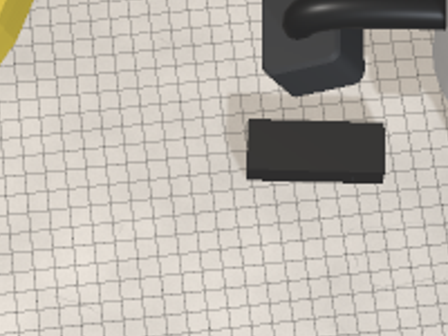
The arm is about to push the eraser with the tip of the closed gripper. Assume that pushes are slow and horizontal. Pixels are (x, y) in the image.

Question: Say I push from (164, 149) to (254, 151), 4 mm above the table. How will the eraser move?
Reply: It slides along with almost no turn.
